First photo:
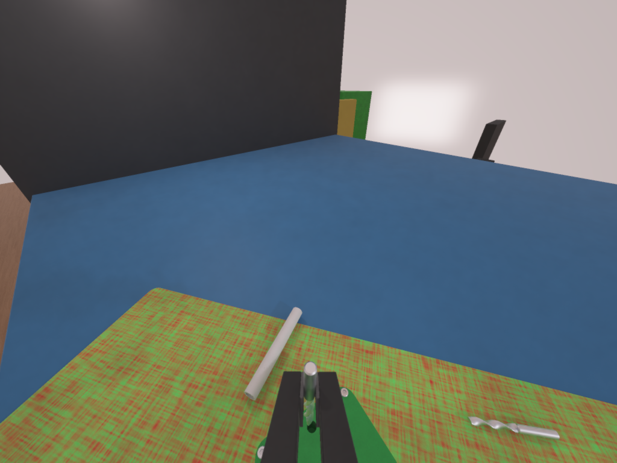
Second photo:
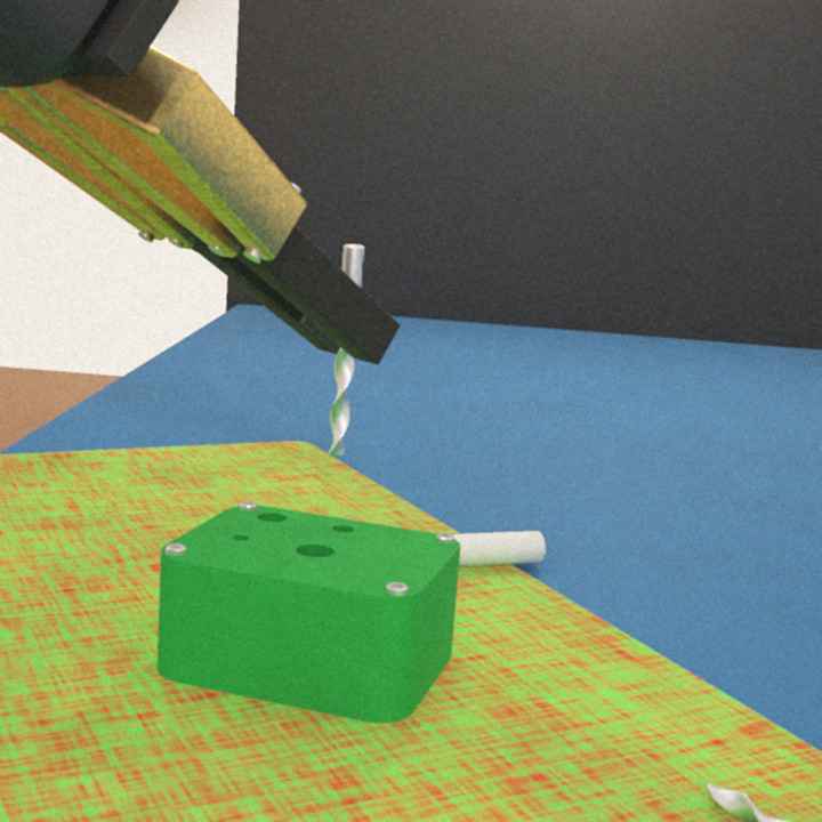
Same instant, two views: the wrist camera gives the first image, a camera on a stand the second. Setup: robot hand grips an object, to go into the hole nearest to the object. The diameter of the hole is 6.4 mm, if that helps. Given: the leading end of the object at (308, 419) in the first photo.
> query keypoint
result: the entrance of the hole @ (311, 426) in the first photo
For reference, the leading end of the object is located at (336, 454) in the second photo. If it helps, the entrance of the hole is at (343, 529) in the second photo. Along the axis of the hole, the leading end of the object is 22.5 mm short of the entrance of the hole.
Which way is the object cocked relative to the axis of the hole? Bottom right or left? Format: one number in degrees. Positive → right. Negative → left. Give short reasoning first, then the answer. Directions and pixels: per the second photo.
Bottom at (336, 454)
50 mm back along its center line: (351, 281)
If it were straight, that would be at (347, 281)
The difference has a component of 3.8 px right
At about 3.57 px/mm, that's 3.8 / 3.57 = 1.1 mm
Its tail end leans asin(1.1 / 50) = 1° that way, so its bottom points left
Answer: -1
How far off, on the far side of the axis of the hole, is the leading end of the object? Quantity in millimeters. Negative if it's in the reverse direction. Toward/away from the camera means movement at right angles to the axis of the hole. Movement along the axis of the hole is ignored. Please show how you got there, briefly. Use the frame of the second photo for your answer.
The second photo: bottom at (336, 454), hole at (343, 529)
The first photo: bottom at (308, 419), hole at (311, 426)
Let g be the gap along the axis, d the offset away from the second photo's camera, and s the offset to the right in the second photo
s ≈ -3.3 mm
In the second photo it looks 21.4 mm out along the axis: 0.95 g + 0.3 d = 21.4
In the first photo it looks -2.0 mm across the axis (right is positive): -0.79 d + 0.61 s = -2.0
Solving: g = 22.5 mm, d = 0.0 mm
Answer: 0.0
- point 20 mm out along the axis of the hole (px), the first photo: (312, 415)
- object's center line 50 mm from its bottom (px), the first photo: (310, 378)
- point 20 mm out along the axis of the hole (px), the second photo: (347, 463)
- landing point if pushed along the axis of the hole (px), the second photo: (331, 528)
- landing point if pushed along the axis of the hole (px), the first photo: (308, 431)
